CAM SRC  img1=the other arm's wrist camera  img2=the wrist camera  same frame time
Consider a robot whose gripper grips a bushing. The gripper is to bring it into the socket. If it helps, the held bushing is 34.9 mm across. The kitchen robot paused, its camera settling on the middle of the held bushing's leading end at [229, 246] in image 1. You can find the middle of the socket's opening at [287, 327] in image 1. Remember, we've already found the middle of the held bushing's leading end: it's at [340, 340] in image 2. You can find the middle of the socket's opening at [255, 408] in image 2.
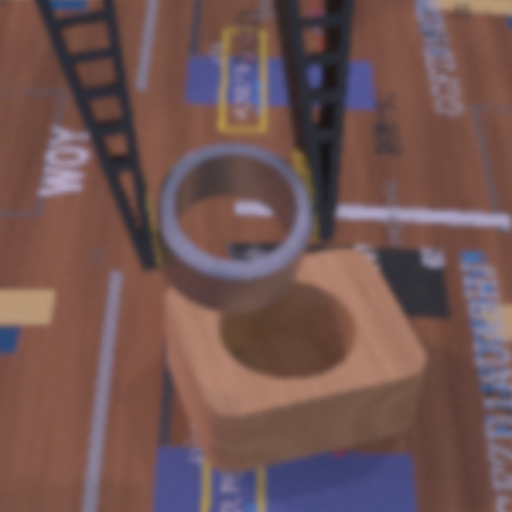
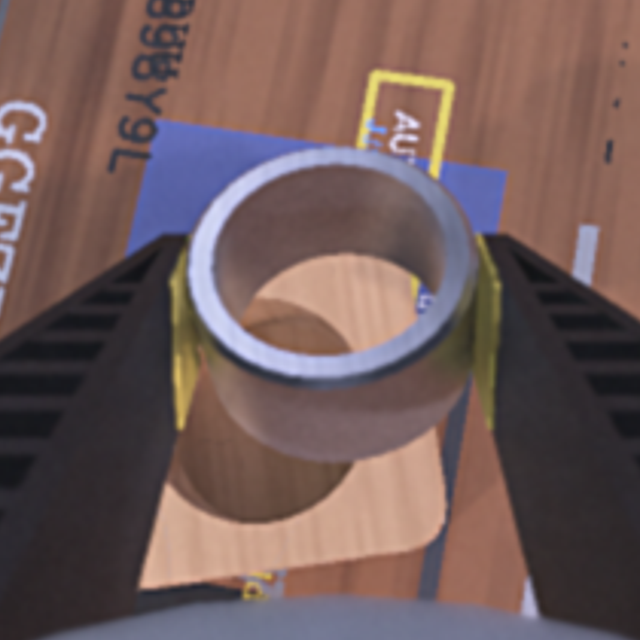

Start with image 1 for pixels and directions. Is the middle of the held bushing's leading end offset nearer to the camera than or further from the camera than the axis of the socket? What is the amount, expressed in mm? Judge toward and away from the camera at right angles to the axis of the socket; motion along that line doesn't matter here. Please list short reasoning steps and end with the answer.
Leading end at [229, 246], socket at [287, 327]
Gap along the axis ≈ 34.7 mm
Pushed straight in, it lands at [226, 346]
Its miss has a component of 21.6 px nearer to the camera
Scale that way ≈ 2.78 px/mm
Offset = 21.6 / 2.78 = 7.8 mm
=> 7.8 mm nearer

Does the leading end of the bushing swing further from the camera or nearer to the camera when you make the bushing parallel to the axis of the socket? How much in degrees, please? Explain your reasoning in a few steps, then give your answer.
Leading end at [229, 246]
10 mm back along its center line: [232, 226]
If it were straight, that would be at [230, 214]
The difference has a component of 9.8 px nearer to the camera
At about 2.83 px/mm, that's 9.8 / 2.83 = 3.5 mm
Its back end leans asin(3.5 / 10) = 20° that way, so its leading end points further from the camera
=> 20° nearer

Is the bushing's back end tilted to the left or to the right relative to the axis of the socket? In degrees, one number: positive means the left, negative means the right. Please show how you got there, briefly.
Leading end at [229, 246]
10 mm back along its center line: [232, 226]
If it were straight, that would be at [230, 214]
The difference has a component of 3.2 px to the right
At about 4.37 px/mm, that's 3.2 / 4.37 = 0.7 mm
Its back end leans asin(0.7 / 10) = 4° that way, so its leading end points to the left
=> -4

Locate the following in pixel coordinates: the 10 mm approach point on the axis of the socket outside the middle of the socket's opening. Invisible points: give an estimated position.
[289, 300]

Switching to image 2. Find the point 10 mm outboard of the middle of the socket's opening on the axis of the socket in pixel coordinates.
[245, 400]

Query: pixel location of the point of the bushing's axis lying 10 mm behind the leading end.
[334, 298]

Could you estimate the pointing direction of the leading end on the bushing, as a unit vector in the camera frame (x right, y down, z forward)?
[0.08, 0.55, 0.83]

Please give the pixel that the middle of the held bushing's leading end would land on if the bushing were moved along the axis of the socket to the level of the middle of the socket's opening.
[359, 381]

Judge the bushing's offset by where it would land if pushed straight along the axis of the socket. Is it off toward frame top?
Yes

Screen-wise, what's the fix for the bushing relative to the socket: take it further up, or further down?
Take it further down on the screen.
